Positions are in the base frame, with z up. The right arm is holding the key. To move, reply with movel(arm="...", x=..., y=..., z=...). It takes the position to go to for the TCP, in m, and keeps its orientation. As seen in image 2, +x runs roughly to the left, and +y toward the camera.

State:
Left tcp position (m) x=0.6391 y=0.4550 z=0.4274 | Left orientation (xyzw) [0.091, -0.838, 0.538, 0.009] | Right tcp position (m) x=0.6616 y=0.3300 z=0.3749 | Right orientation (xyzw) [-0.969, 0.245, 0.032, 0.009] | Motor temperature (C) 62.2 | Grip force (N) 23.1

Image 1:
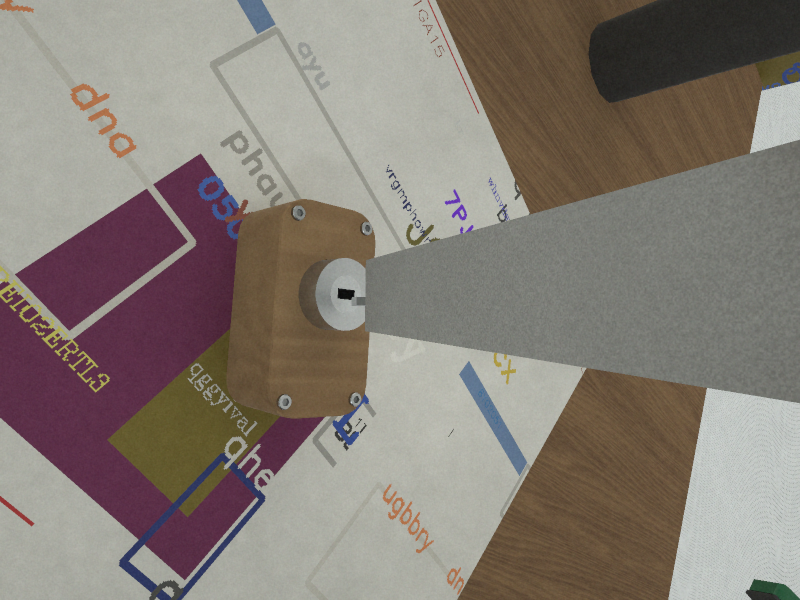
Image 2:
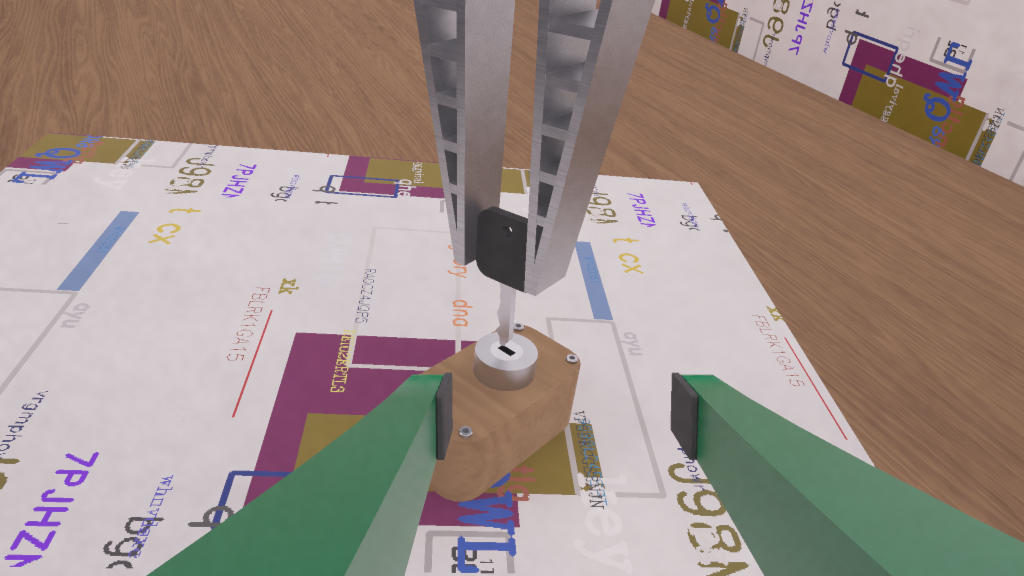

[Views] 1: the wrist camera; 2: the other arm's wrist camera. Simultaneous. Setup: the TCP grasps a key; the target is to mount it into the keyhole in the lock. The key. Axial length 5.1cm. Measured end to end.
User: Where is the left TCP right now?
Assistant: x=0.6391 y=0.4550 z=0.4274
